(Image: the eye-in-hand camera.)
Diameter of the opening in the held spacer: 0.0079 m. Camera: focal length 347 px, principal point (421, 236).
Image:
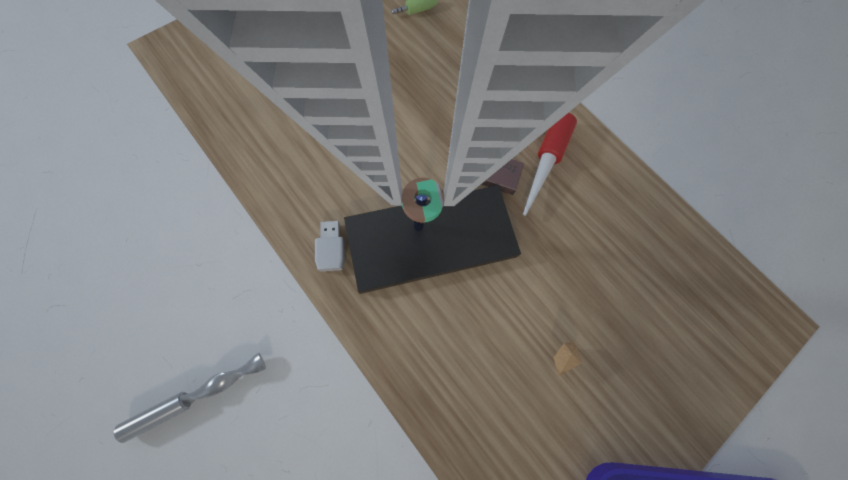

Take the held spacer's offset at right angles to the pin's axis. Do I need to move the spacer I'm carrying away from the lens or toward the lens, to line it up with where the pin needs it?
I need to move it away from the lens.
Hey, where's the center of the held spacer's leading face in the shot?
(422, 202)
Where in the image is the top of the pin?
(421, 193)
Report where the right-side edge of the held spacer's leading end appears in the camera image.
(442, 204)
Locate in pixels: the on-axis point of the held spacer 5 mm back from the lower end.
(422, 199)
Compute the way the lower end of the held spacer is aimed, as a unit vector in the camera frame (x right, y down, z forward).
[-0.03, 0.19, 0.98]
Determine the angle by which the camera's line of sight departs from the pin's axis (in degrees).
24
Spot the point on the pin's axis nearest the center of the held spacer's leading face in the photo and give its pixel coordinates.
(423, 181)
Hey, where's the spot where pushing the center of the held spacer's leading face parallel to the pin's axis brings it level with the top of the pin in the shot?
(421, 213)
